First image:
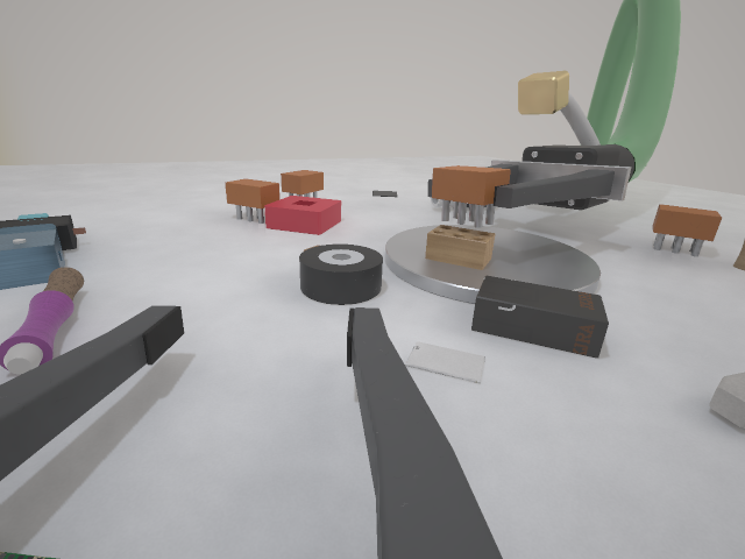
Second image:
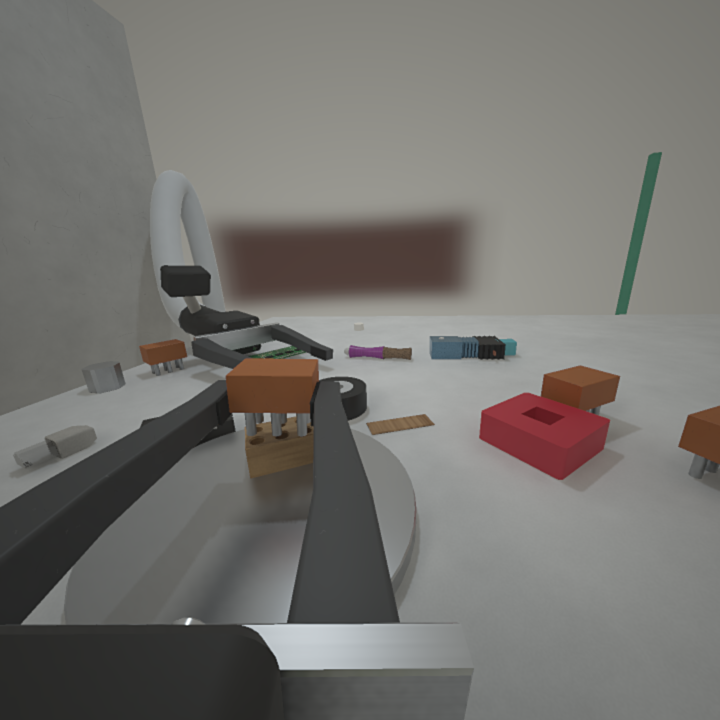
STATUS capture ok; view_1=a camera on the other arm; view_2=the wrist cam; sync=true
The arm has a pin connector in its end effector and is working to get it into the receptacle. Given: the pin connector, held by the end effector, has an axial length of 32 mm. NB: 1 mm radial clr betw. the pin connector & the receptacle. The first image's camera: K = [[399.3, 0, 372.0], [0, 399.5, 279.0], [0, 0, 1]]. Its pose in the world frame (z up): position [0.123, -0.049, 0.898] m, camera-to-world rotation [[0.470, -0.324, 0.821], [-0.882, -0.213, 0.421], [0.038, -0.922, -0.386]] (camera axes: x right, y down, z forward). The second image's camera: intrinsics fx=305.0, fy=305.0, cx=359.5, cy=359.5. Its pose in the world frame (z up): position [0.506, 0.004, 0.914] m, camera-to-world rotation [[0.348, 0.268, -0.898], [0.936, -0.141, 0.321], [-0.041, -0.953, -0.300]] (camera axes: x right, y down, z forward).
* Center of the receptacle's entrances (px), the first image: (461, 232)
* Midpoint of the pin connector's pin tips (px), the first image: (466, 222)
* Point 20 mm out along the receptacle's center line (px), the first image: (466, 199)
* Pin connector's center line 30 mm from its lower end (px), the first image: (470, 172)
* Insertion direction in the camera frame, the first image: [-0.04, 0.92, 0.39]
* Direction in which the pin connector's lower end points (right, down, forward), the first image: [0.01, 0.94, 0.35]
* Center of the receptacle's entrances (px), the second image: (280, 429)
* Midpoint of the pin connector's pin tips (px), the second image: (280, 427)
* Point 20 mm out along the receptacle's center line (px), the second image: (275, 394)
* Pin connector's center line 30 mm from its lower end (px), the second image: (276, 370)
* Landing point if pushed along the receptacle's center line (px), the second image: (281, 436)
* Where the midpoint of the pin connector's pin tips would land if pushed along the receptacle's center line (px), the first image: (465, 230)

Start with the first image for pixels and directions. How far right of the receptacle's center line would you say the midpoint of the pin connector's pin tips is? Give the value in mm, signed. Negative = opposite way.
2

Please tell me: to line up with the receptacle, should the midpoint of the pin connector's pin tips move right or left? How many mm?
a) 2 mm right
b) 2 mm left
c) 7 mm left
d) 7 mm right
b

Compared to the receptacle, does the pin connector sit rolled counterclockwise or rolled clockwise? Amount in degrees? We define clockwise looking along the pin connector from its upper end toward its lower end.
Clockwise, 19 degrees

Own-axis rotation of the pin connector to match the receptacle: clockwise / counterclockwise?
Counterclockwise

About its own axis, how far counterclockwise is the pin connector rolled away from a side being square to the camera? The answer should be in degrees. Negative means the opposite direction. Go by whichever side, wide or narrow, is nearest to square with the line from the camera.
-34

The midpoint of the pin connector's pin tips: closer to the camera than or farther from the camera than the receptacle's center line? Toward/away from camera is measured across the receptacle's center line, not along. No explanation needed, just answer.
Farther

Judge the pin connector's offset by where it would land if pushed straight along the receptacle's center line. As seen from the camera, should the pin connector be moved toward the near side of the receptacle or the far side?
near

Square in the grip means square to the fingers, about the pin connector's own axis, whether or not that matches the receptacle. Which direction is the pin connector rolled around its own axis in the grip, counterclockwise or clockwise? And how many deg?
0 degrees

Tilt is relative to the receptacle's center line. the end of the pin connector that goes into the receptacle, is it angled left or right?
right

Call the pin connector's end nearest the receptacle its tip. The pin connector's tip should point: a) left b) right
a
